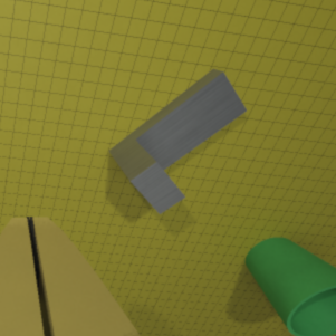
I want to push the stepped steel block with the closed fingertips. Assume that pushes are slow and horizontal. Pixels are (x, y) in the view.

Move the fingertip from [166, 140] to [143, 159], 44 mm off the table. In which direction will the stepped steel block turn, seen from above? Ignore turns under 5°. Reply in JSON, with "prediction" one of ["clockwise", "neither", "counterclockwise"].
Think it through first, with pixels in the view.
In the view, it goes mostly left.
The center of mass is at [163, 149]. Projected to the push's height, it's at [176, 161].
The push's line passes above the center of mass.
Pushing left, above the center of mass, turns it counterclockwise.
Answer: {"prediction": "counterclockwise"}
